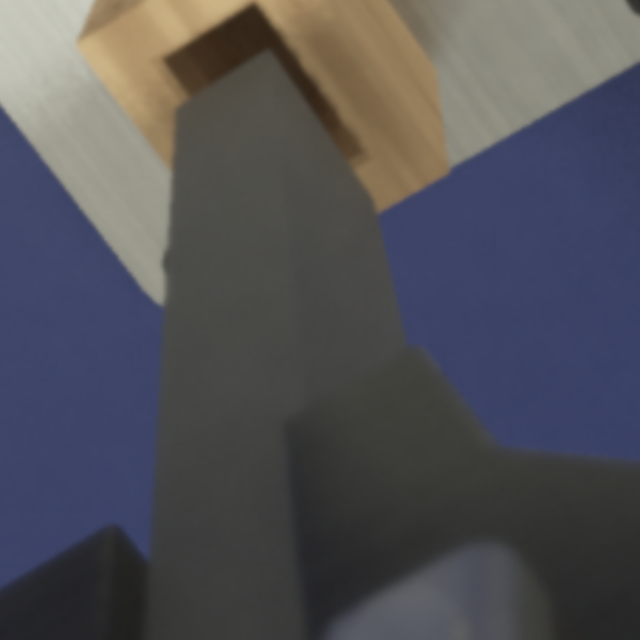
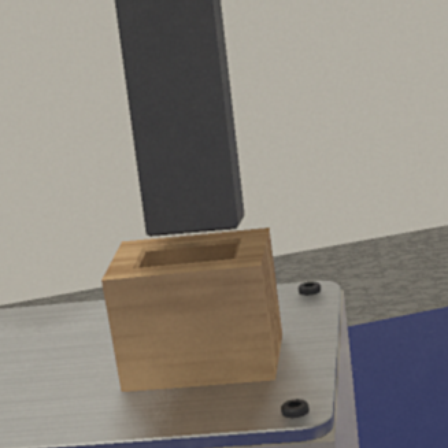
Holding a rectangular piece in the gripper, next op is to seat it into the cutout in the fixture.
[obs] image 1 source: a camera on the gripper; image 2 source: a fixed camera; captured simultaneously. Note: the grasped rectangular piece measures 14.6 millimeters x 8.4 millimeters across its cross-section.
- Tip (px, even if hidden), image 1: x=275, y=150
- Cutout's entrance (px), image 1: x=262, y=108
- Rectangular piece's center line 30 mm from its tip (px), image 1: x=297, y=380
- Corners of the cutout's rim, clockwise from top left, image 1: x=159, y=61, x=254, y=3, x=364, y=155, x=269, y=210
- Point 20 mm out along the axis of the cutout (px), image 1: x=245, y=247
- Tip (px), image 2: x=196, y=228
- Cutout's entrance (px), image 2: x=187, y=252
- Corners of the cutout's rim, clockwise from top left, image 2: x=145, y=248, x=237, y=239, x=232, y=258, x=136, y=266
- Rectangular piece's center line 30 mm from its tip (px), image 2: x=172, y=33
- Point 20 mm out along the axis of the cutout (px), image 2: x=169, y=129
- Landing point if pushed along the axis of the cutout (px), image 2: x=199, y=251
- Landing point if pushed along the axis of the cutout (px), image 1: x=277, y=126
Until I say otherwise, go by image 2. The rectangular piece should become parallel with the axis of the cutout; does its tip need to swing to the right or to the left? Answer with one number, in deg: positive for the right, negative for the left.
1
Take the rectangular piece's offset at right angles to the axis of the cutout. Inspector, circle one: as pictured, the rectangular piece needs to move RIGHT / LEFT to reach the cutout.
Left
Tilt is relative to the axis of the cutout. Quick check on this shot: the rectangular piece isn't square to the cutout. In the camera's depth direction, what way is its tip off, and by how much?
Toward the camera, 6°
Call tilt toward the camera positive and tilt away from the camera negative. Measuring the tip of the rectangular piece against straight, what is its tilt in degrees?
+6°
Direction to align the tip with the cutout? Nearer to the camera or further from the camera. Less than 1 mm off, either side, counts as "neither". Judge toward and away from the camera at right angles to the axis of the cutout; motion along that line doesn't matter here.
neither
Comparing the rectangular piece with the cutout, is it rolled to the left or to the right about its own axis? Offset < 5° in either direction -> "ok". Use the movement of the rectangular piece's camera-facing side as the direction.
ok
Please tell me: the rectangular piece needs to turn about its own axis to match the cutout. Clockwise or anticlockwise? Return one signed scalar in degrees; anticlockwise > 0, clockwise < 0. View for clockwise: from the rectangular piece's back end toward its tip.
1
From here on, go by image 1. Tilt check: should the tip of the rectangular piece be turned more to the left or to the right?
right
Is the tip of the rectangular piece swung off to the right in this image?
No.
